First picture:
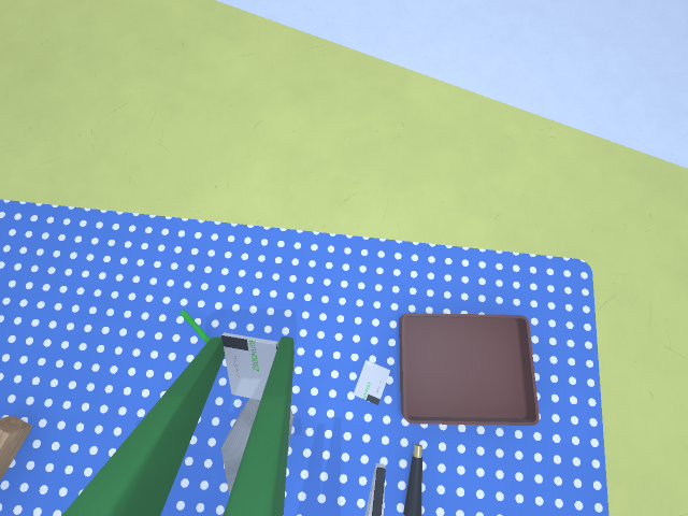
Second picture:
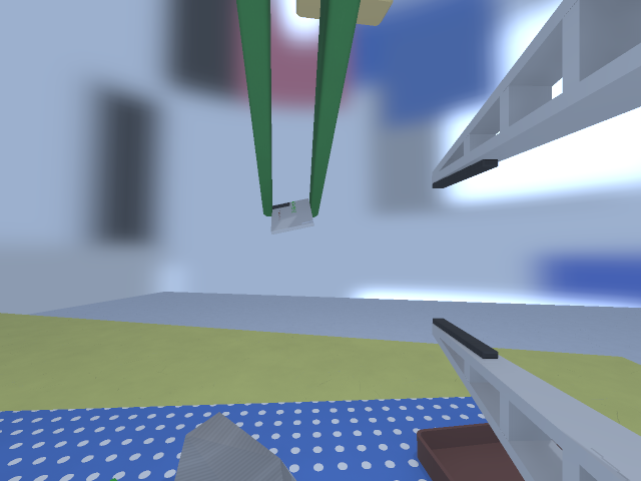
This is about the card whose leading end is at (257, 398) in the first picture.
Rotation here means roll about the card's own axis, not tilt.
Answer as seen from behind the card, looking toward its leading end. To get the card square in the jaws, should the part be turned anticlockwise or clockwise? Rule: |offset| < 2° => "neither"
anticlockwise
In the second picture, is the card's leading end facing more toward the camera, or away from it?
toward
